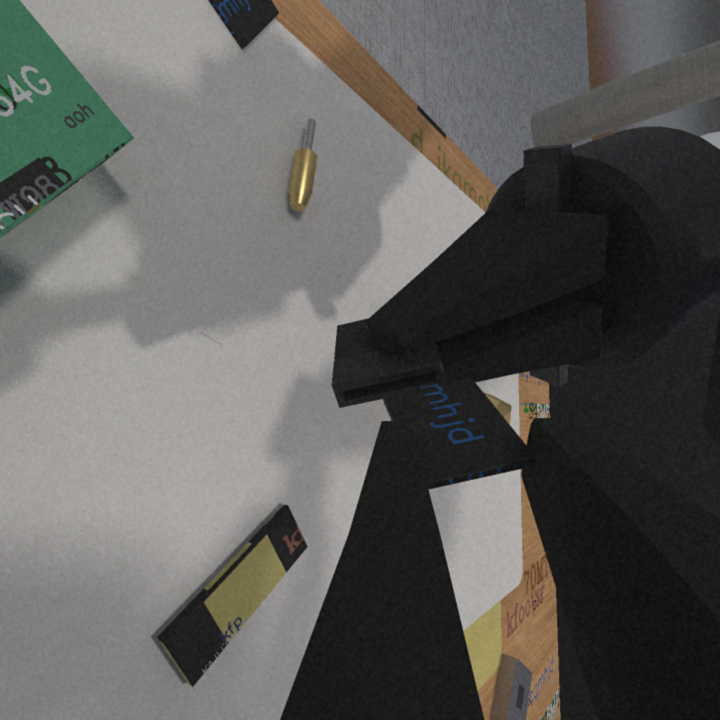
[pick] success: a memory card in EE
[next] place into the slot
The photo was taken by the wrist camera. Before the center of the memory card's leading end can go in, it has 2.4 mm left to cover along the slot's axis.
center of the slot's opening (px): (388, 386)
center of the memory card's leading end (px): (427, 389)
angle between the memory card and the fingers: 11°
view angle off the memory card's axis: 38°
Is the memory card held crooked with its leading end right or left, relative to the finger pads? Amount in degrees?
11° left
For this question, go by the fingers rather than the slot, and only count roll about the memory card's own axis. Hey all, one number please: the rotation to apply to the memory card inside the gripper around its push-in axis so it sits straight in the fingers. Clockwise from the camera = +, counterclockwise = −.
4°
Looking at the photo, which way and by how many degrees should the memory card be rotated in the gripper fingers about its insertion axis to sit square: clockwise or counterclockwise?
clockwise, 4°
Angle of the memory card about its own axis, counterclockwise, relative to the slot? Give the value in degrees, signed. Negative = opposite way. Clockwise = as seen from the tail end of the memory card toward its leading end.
-9
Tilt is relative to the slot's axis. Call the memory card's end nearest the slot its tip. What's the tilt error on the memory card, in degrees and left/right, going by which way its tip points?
11° left
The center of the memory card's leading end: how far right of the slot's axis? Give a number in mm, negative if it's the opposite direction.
9.9
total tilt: 11°
